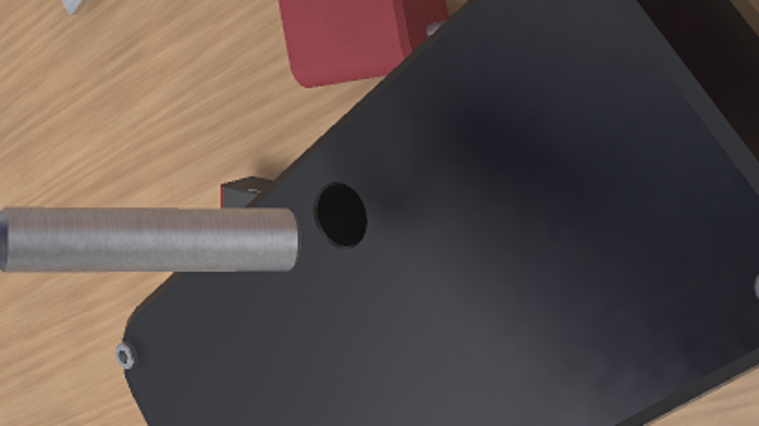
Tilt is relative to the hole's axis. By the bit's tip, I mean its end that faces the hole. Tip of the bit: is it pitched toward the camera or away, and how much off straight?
Toward, 26°

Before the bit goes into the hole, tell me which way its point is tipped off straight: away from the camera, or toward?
Toward

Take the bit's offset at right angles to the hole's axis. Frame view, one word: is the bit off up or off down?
down

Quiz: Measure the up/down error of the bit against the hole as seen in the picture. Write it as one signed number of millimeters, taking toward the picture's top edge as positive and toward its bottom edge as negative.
-1.1 mm

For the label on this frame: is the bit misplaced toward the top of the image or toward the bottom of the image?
Bottom

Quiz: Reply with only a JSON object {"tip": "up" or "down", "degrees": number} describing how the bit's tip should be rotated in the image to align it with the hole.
{"tip": "up", "degrees": 17}

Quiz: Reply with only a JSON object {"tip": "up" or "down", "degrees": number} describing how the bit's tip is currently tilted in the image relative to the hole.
{"tip": "down", "degrees": 17}

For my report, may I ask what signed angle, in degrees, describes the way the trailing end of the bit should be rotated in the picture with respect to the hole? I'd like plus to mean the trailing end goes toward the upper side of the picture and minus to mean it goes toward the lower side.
-17°
